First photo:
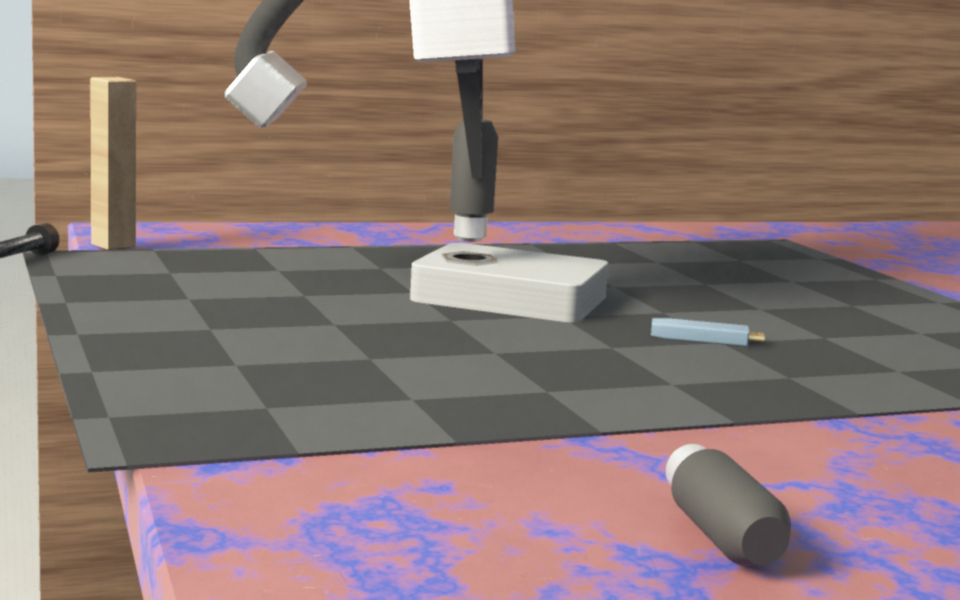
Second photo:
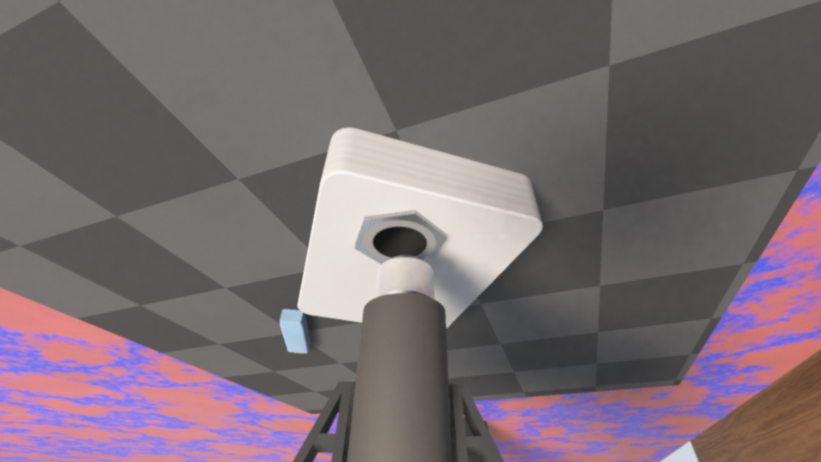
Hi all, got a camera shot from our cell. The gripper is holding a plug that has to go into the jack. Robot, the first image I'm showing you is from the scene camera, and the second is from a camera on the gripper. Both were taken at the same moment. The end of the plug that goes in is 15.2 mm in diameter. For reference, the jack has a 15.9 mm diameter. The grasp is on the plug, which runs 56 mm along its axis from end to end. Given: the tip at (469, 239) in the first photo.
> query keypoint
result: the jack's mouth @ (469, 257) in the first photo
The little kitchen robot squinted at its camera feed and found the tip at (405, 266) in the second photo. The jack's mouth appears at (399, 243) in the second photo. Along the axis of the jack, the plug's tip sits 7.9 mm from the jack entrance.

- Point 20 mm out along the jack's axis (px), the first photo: (471, 215)
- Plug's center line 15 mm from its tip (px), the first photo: (471, 208)
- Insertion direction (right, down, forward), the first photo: [-0.06, 0.97, 0.23]
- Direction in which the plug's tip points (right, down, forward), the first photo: [-0.06, 0.97, 0.23]
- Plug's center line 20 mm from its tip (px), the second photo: (403, 336)
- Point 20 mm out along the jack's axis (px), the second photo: (397, 306)
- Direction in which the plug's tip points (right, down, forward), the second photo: [0.01, -0.78, 0.63]
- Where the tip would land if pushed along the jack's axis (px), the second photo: (406, 243)
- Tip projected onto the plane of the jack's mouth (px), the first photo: (468, 256)
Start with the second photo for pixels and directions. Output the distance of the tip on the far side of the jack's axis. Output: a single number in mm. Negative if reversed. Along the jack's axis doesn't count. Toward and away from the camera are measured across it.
-0.3
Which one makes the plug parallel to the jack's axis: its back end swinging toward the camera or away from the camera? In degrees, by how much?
0°
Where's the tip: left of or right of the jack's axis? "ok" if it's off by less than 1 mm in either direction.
Right
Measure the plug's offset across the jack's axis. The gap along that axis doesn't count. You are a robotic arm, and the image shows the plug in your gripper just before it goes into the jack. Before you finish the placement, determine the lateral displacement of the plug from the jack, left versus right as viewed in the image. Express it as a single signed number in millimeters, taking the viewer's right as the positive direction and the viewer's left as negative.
+1.9 mm
